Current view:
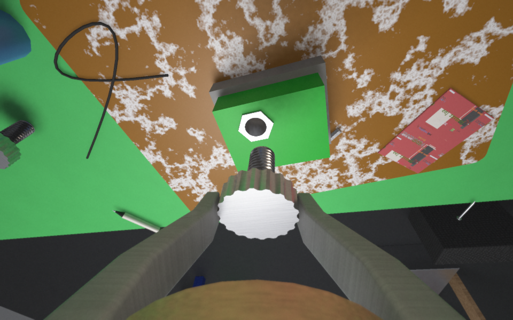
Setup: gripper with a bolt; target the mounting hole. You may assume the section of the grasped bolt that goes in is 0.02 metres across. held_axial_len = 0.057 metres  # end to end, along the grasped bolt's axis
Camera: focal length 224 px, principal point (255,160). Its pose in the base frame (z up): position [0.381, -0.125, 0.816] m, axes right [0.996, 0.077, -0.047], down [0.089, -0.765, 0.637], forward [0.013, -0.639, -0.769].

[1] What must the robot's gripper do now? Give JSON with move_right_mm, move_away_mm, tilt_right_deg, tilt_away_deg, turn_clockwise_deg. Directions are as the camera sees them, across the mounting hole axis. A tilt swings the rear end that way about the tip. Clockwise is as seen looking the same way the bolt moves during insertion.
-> {"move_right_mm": -7.2, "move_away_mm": 1.5, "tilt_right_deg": 2, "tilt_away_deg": 0, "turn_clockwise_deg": 0}
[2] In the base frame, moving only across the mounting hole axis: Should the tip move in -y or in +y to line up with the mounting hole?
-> -y
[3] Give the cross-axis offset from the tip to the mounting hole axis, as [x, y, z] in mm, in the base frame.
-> [-7.1, -1.7, 0.0]
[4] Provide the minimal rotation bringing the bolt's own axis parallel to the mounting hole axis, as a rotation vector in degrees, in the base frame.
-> [0, 2, 0]
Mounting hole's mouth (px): (255,127)
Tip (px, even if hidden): (262,155)
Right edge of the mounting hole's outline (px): (266,127)
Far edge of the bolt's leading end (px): (261,164)
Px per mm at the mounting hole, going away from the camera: 0.9
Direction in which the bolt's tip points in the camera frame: [0.08, -0.64, 0.77]
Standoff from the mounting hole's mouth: 44 mm
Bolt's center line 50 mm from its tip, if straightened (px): (260,206)
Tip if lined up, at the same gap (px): (253,156)
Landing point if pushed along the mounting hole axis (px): (263,126)
